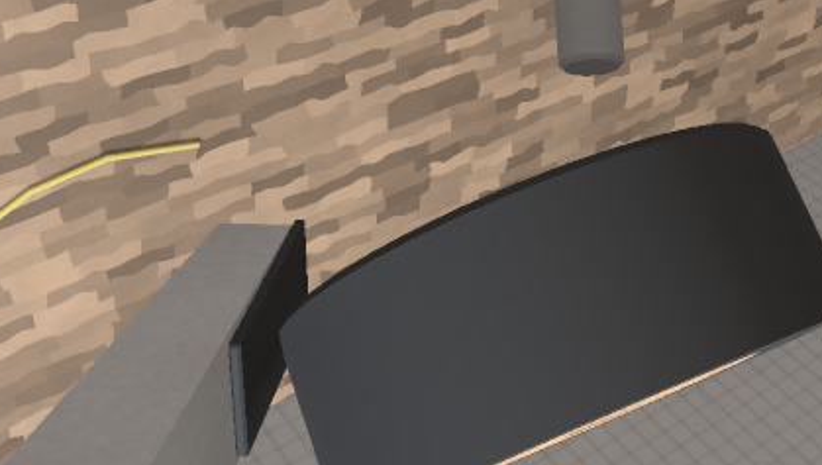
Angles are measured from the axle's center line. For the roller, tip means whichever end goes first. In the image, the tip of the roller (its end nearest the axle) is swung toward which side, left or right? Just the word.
left
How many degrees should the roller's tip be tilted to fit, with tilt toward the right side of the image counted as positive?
19°
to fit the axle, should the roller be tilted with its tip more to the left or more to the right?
right
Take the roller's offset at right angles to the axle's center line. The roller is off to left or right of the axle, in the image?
Left
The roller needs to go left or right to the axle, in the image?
Right
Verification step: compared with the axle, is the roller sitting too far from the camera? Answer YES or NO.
NO
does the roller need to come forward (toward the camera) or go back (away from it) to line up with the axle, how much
back, 2.2 mm
